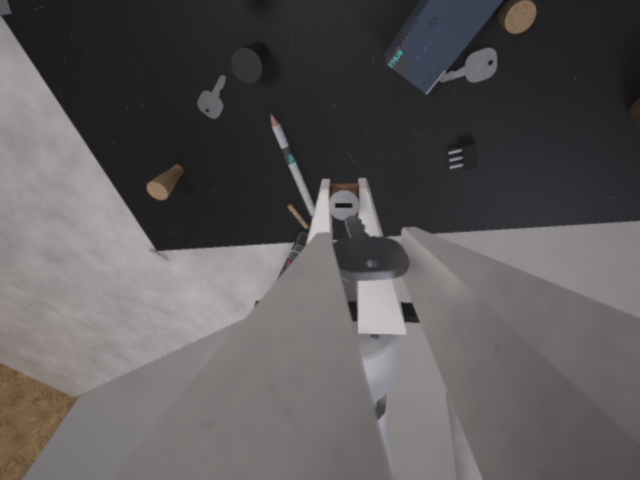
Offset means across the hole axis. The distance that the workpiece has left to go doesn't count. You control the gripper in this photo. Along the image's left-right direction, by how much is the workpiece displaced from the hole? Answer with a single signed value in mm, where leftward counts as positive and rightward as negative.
-4 mm
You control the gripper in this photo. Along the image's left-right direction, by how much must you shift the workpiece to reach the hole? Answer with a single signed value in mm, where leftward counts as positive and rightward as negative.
+4 mm
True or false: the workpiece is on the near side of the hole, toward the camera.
False
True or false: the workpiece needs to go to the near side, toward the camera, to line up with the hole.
True
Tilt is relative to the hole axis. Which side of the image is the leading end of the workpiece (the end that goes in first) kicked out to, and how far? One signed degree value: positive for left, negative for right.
7°
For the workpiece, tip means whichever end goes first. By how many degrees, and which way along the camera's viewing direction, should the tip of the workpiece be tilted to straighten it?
5° away from the camera
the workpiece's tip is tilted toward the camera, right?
yes
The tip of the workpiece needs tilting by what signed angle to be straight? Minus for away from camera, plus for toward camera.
-5°
